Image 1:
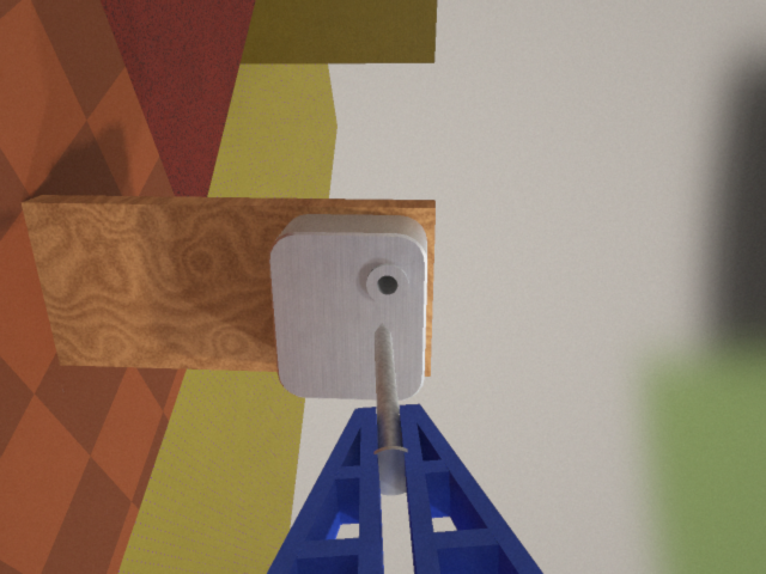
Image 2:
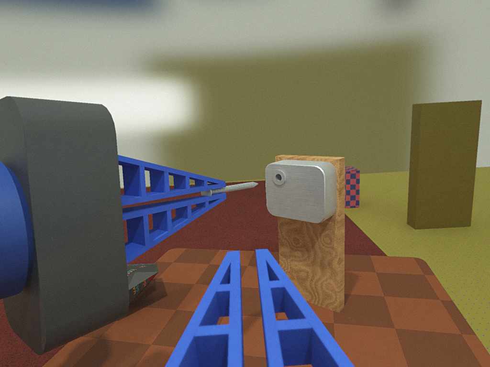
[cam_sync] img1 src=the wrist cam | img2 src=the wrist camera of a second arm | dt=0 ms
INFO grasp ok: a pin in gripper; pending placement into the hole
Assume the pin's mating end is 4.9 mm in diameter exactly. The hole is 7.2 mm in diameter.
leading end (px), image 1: (381, 324)
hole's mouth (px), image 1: (387, 285)
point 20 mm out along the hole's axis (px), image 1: (383, 308)
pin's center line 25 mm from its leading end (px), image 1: (384, 366)
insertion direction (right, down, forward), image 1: [0.07, -0.37, 0.93]
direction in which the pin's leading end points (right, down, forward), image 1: [-0.03, -0.37, 0.93]
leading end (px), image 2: (257, 183)
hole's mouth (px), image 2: (278, 177)
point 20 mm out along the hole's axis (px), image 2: (266, 181)
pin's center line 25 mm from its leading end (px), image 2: (240, 186)
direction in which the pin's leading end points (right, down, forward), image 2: [0.63, -0.10, 0.77]
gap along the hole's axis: 32.9 mm
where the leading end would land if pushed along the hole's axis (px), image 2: (277, 177)
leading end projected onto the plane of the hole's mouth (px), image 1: (388, 283)

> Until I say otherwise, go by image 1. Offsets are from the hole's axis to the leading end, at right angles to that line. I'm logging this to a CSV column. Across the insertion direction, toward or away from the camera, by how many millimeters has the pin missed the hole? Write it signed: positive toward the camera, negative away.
0.7

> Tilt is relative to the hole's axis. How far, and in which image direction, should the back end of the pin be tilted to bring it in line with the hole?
5° to the left

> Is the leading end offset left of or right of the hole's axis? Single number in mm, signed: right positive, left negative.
+0.2

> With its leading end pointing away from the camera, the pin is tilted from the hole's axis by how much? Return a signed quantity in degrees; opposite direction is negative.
+1

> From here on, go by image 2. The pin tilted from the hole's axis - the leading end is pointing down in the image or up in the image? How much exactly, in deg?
5° down

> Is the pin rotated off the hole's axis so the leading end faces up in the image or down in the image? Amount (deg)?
5° down
